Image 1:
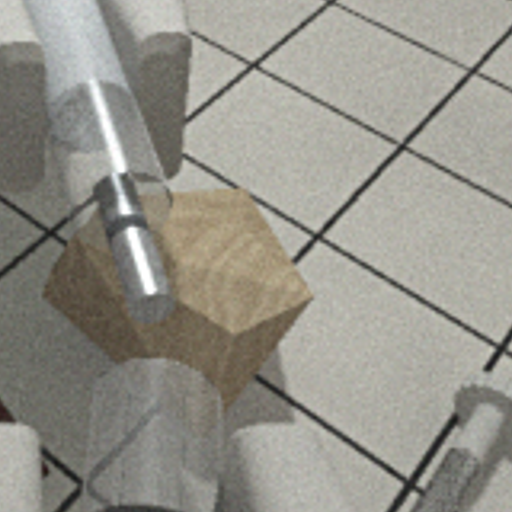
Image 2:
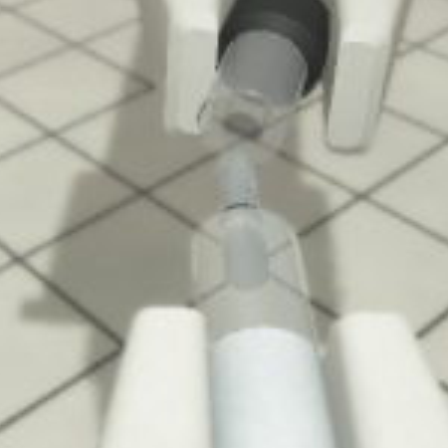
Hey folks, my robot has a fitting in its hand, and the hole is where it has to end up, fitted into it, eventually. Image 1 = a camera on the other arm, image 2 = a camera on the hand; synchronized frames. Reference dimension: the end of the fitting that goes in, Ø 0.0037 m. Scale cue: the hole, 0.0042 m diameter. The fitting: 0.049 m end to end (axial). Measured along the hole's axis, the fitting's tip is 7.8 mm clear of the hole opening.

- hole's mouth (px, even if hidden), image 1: (156, 396)
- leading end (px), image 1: (152, 308)
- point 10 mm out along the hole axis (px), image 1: (162, 298)
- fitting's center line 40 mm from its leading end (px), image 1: (62, 29)
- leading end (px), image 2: (233, 168)
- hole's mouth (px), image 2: (241, 129)
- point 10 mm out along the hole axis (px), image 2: (219, 189)
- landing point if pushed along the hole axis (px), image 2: (250, 123)
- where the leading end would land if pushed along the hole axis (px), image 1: (147, 386)

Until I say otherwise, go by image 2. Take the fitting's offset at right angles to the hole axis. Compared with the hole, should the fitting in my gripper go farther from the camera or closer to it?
It should go farther from the camera.

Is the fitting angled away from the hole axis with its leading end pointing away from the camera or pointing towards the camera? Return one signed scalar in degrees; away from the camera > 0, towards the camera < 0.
4

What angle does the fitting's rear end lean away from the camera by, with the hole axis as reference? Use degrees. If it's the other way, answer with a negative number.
-4

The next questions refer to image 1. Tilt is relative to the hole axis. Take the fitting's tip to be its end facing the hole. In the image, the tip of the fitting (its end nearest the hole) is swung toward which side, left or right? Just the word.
right

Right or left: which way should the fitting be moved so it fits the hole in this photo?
right

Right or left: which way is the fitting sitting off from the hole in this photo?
left
